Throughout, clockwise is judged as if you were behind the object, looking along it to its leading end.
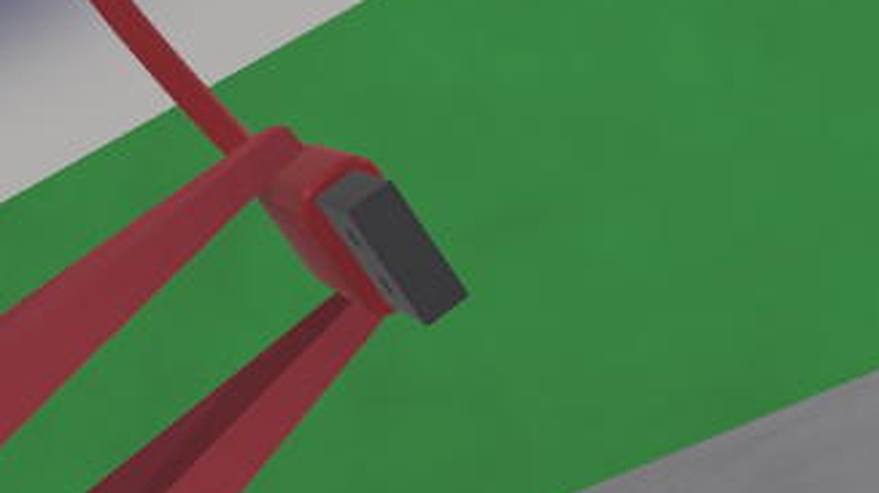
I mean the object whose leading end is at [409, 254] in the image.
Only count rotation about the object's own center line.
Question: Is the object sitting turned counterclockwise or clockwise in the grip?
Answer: counterclockwise
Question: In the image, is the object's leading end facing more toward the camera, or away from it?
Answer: toward
